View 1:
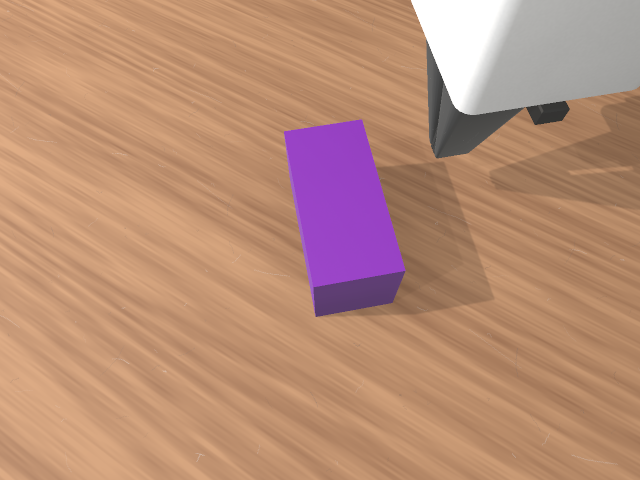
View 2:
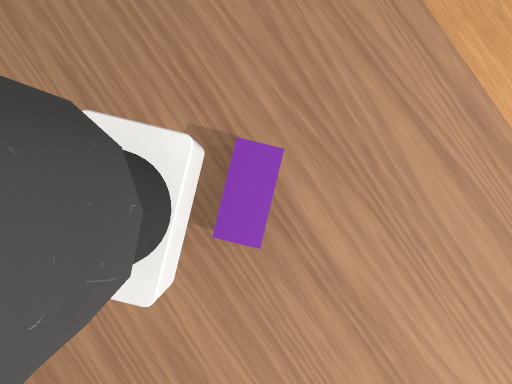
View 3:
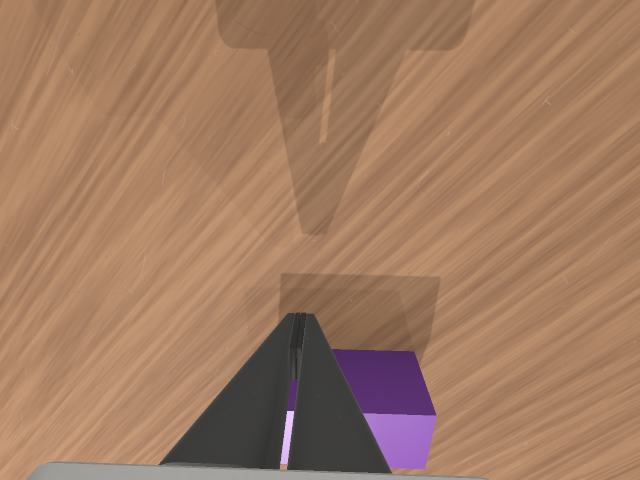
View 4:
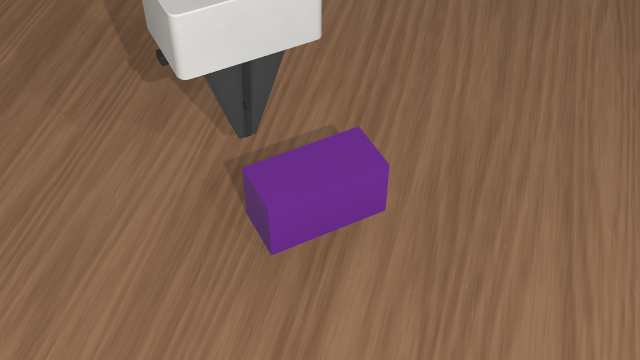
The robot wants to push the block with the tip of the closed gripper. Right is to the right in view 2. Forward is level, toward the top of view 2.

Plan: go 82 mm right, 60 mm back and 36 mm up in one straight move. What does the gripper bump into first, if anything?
Nothing
